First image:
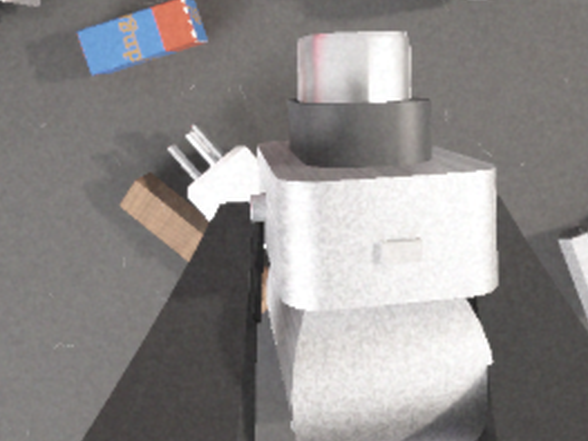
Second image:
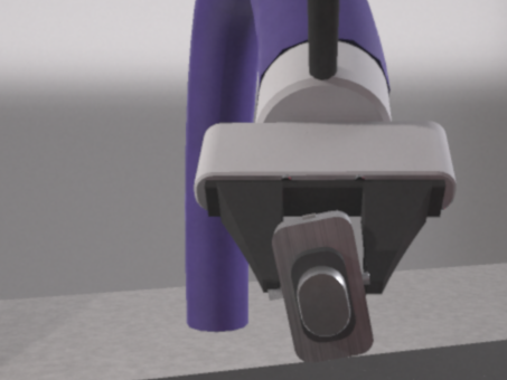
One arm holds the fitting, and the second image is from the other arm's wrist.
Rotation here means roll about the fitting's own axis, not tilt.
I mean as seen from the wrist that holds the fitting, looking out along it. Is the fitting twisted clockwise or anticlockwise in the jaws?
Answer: clockwise

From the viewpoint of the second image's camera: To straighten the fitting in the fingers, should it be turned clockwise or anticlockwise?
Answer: clockwise

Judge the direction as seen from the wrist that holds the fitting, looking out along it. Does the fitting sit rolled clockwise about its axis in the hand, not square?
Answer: yes

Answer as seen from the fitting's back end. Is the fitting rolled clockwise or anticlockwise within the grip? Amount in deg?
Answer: 12° clockwise
